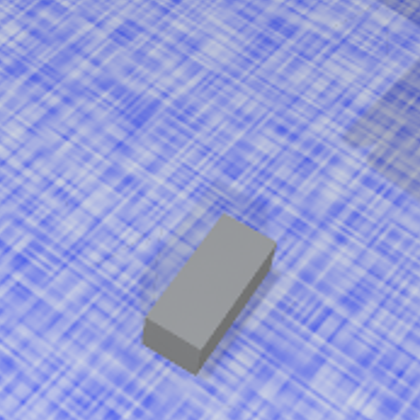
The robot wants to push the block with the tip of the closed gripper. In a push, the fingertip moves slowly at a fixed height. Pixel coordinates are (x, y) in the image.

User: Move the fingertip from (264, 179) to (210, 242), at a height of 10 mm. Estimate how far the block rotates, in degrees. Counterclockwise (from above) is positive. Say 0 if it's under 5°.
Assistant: 7
